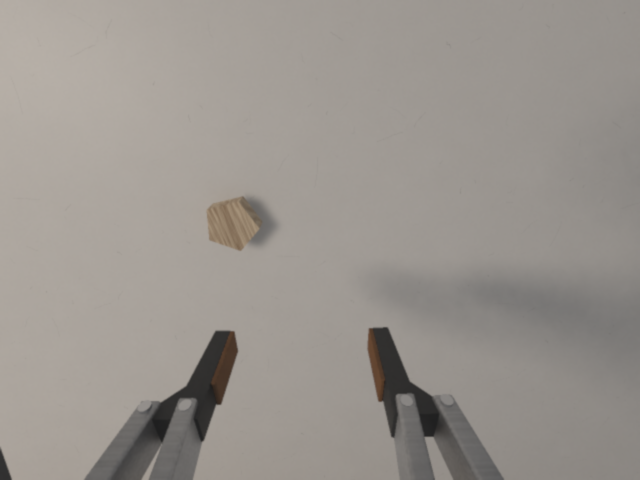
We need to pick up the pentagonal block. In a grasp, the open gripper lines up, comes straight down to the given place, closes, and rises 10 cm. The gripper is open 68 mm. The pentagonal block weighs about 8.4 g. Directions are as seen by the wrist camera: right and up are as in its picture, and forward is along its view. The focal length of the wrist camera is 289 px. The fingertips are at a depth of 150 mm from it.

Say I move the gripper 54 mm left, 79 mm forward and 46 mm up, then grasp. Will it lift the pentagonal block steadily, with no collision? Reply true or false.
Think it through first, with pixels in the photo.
Open fingertips: (198, 247) and (283, 245)
Their height above the table: 4 mm
Way in: clear.
The fingers overlap it by 10 mm from their tips.
They meet a corner or a slope.
That's too steep for friction to hold.
Answer: false

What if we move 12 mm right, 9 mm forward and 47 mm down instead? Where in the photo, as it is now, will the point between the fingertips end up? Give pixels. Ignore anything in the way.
(324, 420)

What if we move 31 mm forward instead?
(305, 322)
